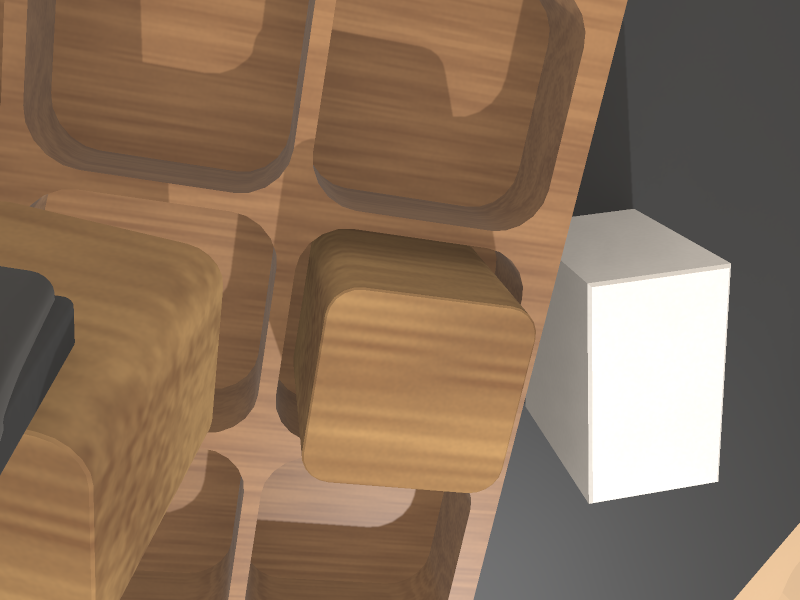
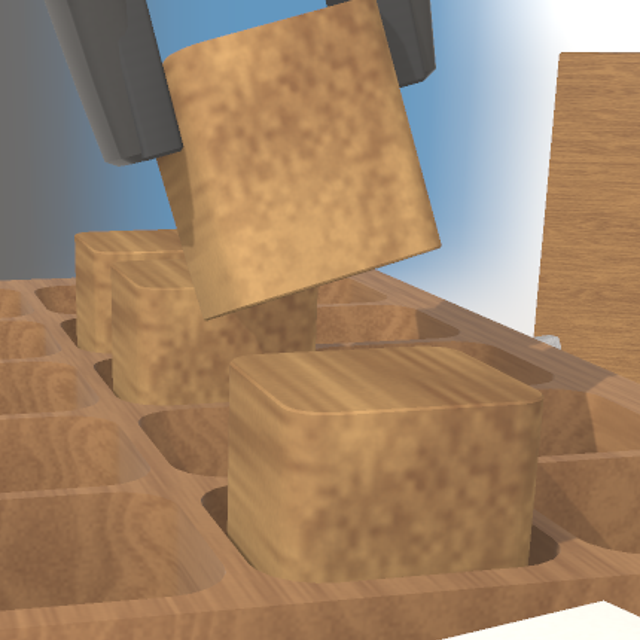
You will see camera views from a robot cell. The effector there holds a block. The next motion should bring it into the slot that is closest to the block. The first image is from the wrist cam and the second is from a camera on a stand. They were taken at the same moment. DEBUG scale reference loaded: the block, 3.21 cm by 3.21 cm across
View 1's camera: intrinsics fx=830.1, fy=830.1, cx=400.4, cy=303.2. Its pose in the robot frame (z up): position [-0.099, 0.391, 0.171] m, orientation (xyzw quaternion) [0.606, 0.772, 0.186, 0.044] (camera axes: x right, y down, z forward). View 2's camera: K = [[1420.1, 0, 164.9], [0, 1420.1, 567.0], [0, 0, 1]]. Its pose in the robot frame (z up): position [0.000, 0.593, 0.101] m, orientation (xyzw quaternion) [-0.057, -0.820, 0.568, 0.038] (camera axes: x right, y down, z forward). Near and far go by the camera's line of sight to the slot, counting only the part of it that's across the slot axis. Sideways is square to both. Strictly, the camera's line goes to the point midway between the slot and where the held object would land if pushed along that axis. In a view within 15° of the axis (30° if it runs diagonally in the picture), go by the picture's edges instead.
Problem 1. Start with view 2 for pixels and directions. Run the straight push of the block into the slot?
Not yet. Tilt the block's tail end 18° right and 10° closer to the camera, pivoting on its leading end. Shift the block 6 mm left and 5 mm closer to the camera. Then push it straight in.
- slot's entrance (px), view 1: (144, 318)
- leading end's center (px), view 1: (101, 327)
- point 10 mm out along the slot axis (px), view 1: (136, 342)
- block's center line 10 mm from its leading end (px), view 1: (64, 371)
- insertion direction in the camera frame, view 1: [-0.16, -0.34, 0.93]
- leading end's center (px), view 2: (317, 286)
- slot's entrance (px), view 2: (276, 436)
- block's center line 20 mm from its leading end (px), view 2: (281, 157)
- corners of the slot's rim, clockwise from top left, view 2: (128, 412), (353, 399), (444, 463), (182, 480)
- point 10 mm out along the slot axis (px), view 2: (278, 372)
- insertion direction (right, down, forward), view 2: [0.00, 0.94, 0.35]
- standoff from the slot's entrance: 22 mm
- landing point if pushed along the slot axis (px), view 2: (312, 427)
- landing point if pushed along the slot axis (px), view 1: (126, 275)

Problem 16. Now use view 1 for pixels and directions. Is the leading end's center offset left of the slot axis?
yes

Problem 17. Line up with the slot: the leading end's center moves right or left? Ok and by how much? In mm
5 mm right
